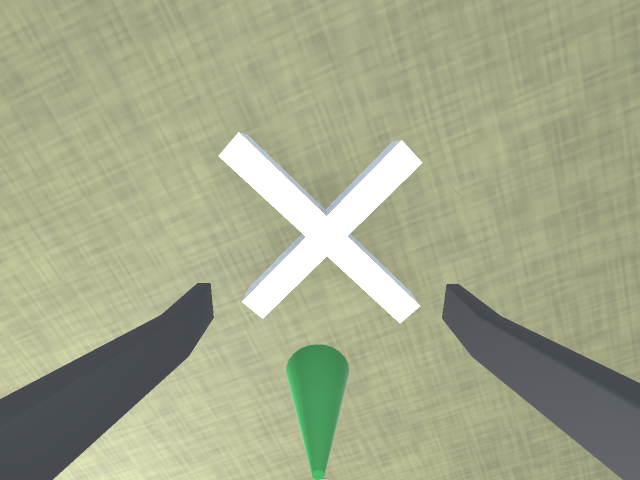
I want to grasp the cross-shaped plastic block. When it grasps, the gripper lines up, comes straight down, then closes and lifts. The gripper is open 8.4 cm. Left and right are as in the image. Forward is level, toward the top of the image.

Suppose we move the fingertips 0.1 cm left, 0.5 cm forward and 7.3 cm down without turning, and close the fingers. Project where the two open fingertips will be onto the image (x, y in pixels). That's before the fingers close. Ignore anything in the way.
(251, 236) and (393, 237)

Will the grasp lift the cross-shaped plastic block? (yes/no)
yes

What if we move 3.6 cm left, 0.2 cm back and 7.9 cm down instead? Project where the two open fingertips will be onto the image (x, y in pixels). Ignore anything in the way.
(196, 244) and (333, 245)

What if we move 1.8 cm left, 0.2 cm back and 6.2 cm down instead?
(218, 253) and (367, 254)

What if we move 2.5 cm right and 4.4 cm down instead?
(291, 259) and (456, 260)

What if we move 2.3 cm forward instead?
(205, 239) and (451, 241)

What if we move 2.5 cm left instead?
(142, 301) and (375, 302)

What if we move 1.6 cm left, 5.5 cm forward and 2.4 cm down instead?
(178, 144) and (395, 147)

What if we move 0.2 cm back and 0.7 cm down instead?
(219, 296) and (436, 297)
